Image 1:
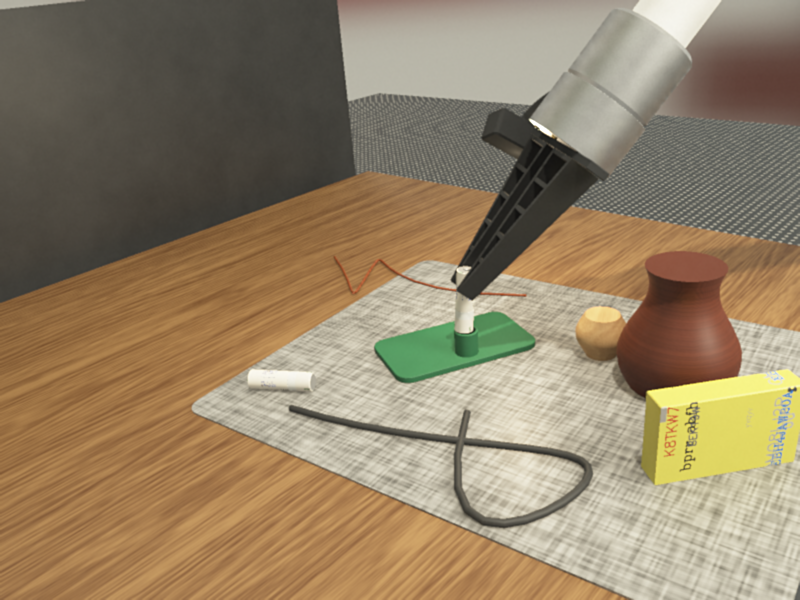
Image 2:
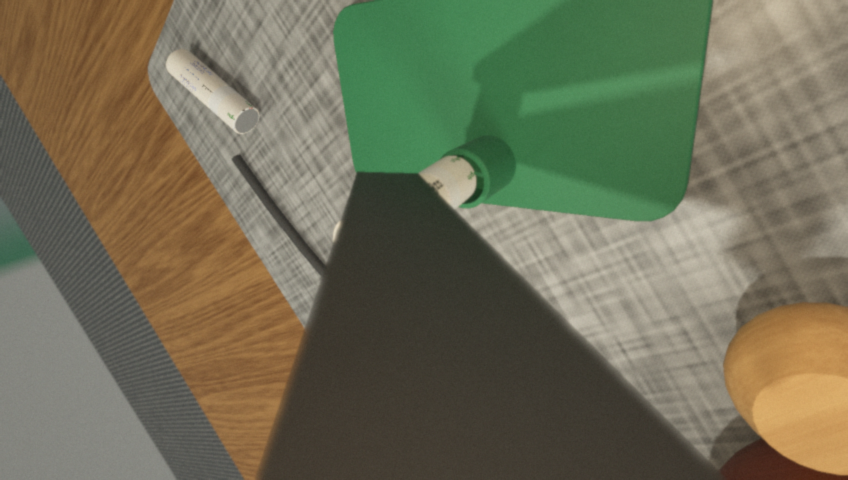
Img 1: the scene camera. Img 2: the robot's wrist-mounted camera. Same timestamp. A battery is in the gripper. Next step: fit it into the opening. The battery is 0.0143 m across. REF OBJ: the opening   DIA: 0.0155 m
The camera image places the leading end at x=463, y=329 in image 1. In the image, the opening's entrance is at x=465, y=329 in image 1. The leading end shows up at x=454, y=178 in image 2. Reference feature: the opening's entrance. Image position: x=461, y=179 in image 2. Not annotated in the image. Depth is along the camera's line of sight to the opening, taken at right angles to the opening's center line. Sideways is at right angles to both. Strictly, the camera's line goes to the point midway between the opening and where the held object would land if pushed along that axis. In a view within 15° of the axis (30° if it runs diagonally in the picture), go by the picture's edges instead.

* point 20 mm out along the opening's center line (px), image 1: x=464, y=306
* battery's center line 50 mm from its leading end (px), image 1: x=466, y=269
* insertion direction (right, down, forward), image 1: [0.08, 0.90, 0.43]
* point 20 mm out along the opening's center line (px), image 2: x=424, y=200
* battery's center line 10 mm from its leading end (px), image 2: x=440, y=189
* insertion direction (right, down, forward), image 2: [0.55, -0.38, 0.74]
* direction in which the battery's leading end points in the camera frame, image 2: [0.48, -0.41, 0.78]
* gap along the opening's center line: 0.7 mm
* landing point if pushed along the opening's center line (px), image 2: x=455, y=177
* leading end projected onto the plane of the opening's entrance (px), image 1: x=463, y=330
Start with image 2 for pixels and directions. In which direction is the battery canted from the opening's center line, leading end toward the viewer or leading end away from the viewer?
away
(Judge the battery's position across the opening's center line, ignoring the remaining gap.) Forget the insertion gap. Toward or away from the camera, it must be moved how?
Toward the camera
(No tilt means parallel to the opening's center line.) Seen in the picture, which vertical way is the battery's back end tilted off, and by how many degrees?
Down, 3°
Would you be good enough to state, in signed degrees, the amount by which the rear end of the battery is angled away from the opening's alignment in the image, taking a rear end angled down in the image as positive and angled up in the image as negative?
+3°
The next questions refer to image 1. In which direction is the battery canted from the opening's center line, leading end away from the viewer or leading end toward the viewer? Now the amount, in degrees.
toward, 1 deg
